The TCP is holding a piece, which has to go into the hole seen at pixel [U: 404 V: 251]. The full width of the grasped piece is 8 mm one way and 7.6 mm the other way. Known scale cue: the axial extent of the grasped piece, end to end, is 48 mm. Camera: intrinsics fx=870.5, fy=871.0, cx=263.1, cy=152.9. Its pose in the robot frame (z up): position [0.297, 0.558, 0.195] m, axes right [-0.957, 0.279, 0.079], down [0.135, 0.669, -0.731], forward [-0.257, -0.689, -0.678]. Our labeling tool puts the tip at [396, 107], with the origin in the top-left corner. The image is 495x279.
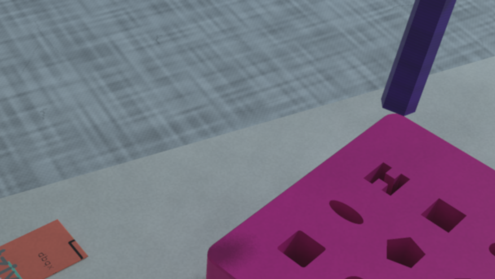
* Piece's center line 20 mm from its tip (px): [427, 21]
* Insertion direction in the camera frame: [-0.08, 0.73, 0.68]
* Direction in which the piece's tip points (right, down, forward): [-0.25, 0.86, 0.45]
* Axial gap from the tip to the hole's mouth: 29.6 mm
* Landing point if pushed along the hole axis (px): [374, 201]
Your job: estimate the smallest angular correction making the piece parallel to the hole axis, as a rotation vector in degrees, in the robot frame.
[-11, 14, 0]
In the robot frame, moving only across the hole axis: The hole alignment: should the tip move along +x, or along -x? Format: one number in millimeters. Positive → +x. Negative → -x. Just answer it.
-1.0
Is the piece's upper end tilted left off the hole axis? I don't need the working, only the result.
No
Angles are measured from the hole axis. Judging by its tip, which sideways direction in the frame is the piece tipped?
Left
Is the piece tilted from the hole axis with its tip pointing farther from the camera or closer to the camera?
Closer
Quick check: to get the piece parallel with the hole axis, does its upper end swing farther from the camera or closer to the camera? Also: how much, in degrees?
Closer, 17°
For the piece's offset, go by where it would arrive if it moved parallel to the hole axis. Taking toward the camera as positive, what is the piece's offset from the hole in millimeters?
-13.0 mm
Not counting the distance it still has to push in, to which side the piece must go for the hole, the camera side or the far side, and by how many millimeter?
To the camera side, 13.0 mm.
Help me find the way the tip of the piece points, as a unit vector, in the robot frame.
[0.24, 0.20, -0.95]
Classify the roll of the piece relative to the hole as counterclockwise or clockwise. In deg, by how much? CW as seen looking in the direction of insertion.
0°
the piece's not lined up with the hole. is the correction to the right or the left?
to the right
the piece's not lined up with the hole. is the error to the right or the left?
to the left
